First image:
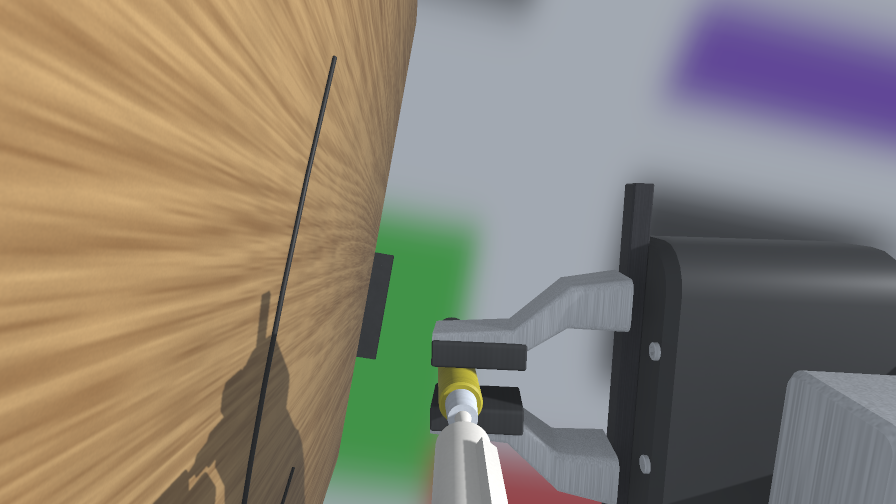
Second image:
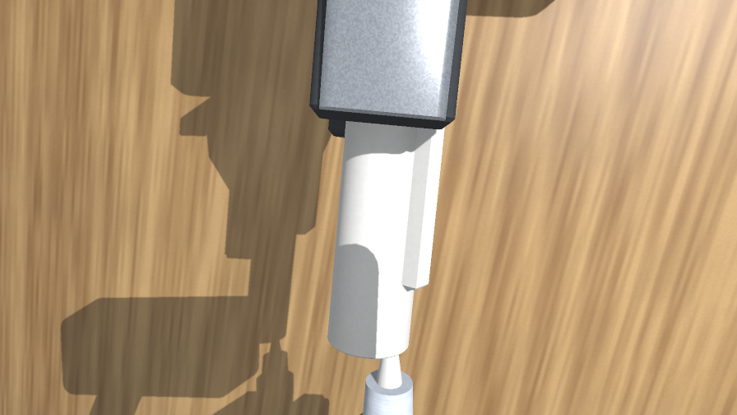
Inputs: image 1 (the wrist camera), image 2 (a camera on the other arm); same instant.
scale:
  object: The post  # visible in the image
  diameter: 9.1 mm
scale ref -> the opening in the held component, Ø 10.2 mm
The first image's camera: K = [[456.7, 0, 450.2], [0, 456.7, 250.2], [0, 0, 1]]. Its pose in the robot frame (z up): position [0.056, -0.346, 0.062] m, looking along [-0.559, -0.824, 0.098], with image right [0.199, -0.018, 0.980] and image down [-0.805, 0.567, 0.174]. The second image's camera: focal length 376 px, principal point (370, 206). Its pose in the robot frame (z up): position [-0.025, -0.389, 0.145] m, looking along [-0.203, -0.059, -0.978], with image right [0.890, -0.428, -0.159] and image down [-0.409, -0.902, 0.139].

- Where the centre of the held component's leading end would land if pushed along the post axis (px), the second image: (367, 348)
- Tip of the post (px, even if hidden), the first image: (464, 429)
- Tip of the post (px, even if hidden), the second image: (390, 350)

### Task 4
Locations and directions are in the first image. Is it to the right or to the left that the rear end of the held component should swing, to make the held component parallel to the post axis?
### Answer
Right
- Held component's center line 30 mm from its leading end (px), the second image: (384, 166)
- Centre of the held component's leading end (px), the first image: (463, 447)

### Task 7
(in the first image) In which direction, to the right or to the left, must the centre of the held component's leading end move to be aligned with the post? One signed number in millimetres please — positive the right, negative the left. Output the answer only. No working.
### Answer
1

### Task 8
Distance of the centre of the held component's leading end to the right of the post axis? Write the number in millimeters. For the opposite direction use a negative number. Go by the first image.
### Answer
-1
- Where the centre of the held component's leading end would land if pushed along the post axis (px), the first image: (462, 444)

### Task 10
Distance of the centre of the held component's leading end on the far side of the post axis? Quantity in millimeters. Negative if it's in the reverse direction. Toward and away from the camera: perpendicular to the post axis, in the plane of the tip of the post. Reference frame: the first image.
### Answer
4

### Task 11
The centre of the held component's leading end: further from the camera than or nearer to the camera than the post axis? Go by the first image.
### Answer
Further
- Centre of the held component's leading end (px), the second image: (367, 340)
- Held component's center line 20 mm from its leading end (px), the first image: (465, 495)
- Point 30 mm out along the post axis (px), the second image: (397, 175)

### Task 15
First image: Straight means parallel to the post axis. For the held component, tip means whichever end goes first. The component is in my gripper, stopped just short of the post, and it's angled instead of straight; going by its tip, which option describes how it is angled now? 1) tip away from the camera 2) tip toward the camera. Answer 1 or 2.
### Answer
1

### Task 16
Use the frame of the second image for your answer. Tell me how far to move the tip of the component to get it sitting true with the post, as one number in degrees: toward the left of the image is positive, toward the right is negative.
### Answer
-3°

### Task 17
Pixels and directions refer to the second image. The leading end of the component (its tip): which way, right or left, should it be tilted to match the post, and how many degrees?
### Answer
Right, 3°
